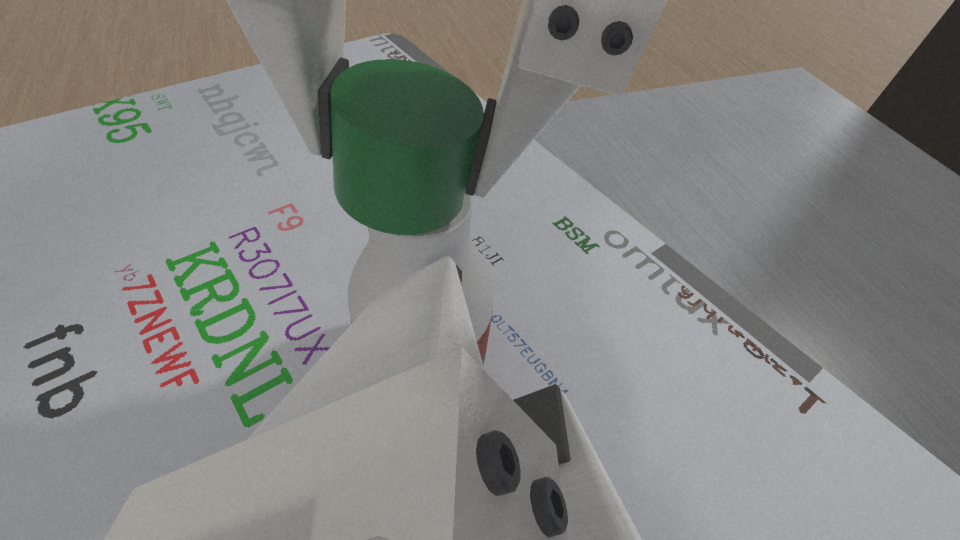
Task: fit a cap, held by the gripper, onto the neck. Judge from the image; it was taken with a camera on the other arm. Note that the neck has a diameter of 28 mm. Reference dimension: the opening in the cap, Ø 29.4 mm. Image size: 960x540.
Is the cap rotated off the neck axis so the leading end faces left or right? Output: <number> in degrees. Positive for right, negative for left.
-8
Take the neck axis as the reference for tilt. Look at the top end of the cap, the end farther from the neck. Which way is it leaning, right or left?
Right
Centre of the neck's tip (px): [418, 198]
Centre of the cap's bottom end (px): [400, 188]
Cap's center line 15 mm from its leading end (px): [405, 139]
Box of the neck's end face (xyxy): [366, 165, 470, 235]
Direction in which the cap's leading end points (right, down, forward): [-0.22, 0.61, 0.76]
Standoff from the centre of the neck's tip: 3.4 mm
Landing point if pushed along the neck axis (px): [400, 199]
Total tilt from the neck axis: 8°
